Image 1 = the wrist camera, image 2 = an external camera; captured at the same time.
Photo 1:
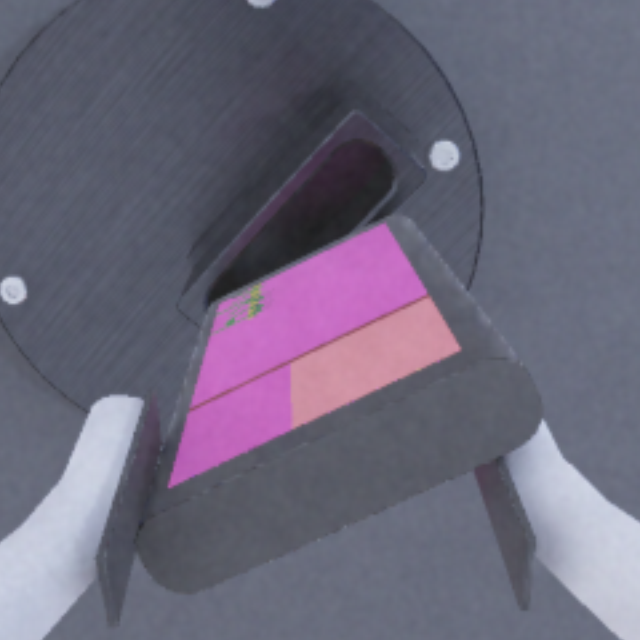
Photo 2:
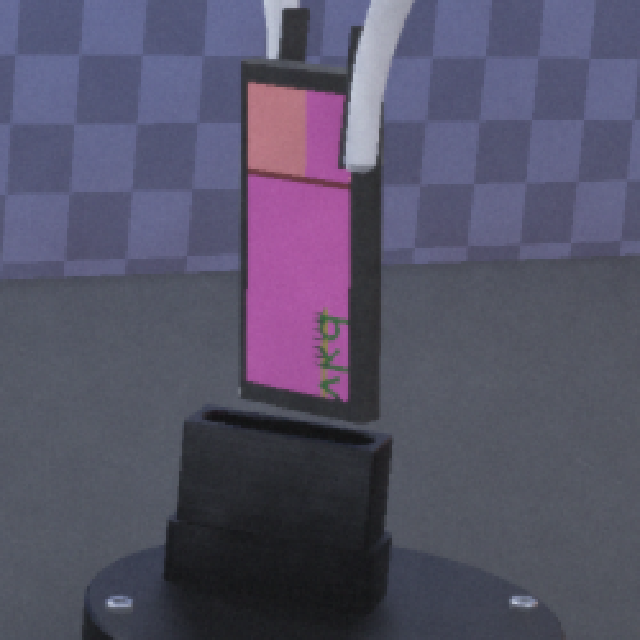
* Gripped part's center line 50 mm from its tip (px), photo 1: (322, 366)
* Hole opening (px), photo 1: (298, 241)
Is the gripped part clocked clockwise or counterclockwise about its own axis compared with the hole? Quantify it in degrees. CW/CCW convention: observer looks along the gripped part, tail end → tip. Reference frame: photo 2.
Clockwise, 22°
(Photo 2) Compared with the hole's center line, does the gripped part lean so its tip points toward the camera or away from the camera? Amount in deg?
Away, 1°
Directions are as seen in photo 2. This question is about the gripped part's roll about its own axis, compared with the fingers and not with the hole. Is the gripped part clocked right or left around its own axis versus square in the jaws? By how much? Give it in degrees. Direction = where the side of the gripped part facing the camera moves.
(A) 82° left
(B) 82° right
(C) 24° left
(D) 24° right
D
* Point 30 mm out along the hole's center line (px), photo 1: (295, 291)
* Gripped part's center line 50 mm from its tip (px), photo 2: (310, 208)
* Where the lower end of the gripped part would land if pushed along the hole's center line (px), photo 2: (306, 423)
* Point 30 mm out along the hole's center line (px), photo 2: (299, 308)
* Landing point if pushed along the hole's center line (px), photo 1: (313, 274)
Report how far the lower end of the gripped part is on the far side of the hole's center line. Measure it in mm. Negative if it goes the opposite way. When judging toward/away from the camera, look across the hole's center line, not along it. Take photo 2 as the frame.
5
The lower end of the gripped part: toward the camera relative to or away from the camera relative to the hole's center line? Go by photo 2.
Away
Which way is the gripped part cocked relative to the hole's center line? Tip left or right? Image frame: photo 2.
Right
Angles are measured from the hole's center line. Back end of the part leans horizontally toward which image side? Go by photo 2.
Left
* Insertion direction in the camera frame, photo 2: [-0.09, 0.99, 0.15]
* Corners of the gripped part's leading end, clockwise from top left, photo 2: (232, 397), (256, 389), (386, 417), (362, 425)
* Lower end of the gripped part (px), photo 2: (308, 407)
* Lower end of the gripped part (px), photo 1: (313, 281)
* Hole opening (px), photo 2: (288, 427)
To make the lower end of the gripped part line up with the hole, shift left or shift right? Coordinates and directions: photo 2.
Left
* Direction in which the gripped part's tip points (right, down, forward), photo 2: [-0.01, 0.99, 0.16]
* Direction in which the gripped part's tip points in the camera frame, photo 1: [-0.02, -0.40, 0.92]
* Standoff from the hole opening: 4 mm
